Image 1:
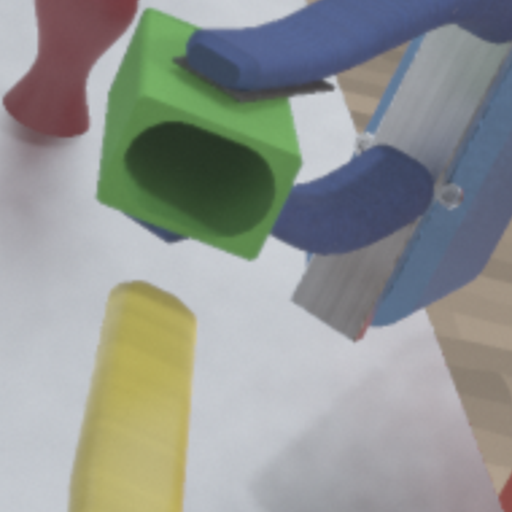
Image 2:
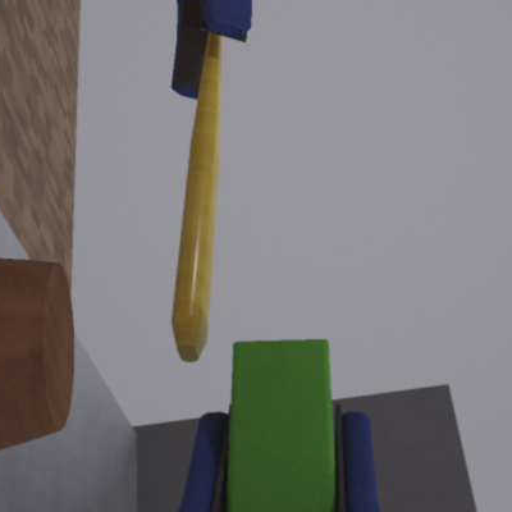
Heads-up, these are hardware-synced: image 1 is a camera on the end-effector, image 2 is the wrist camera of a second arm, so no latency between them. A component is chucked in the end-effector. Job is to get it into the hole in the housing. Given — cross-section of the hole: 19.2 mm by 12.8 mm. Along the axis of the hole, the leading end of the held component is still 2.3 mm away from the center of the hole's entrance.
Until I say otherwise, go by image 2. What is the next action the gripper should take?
Tilt the component's tail end 3 deg nearer to the camera, pivoting on its leading end. Roll it 3 deg anticlockwise, as seen from its tail end. Move the component 15.9 mm to the right. Then guide it straight in.

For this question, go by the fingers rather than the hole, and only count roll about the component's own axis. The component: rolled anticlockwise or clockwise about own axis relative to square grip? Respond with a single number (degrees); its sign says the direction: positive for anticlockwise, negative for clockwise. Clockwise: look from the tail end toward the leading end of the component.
-26
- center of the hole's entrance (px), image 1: [198, 179]
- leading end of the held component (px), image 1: [154, 298]
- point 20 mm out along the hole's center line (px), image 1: [201, 250]
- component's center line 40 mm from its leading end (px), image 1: [129, 474]
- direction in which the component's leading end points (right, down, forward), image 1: [0.07, -0.32, 0.94]
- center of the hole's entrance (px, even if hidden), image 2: [281, 365]
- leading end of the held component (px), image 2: [187, 353]
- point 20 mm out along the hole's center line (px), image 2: [281, 260]
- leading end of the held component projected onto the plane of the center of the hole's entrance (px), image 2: [186, 366]
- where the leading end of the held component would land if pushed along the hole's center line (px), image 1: [154, 289]

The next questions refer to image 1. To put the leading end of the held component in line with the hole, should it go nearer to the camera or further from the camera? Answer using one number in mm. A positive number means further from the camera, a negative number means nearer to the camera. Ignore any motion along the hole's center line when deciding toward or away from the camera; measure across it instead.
-14.9
